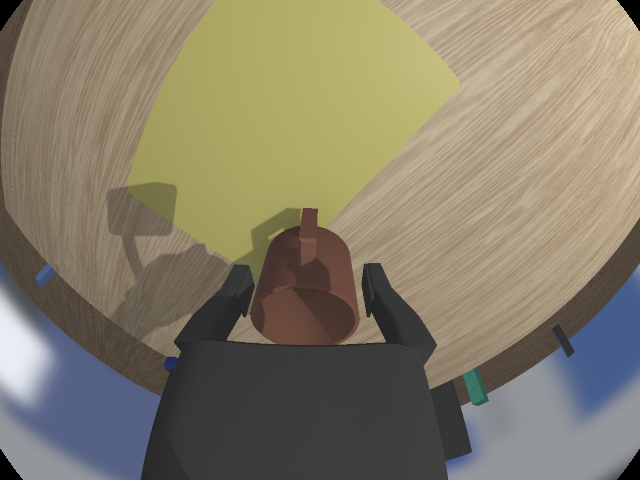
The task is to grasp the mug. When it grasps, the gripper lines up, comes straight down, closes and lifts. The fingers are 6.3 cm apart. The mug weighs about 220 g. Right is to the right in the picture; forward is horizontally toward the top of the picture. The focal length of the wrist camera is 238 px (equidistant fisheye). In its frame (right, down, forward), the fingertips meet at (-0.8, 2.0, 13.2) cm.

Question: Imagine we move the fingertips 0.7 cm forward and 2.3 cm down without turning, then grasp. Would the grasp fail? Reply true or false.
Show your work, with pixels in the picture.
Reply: Open fingertips: (259, 243) and (359, 242)
Their height above the table: 7.0 cm
Way in: clear.
Between the pads: nothing. They close 0.4 cm short of it.
Answer: true
